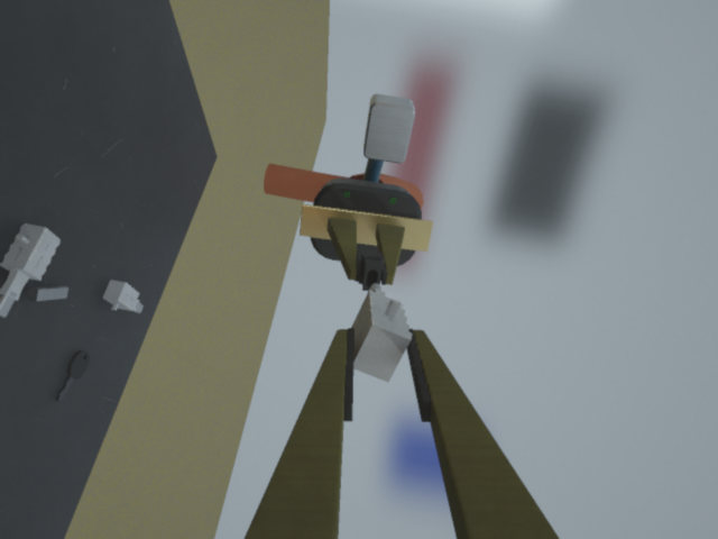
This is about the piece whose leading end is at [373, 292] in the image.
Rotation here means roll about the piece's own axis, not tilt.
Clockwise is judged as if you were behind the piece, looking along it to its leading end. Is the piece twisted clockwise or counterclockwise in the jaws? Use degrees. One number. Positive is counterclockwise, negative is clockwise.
-24
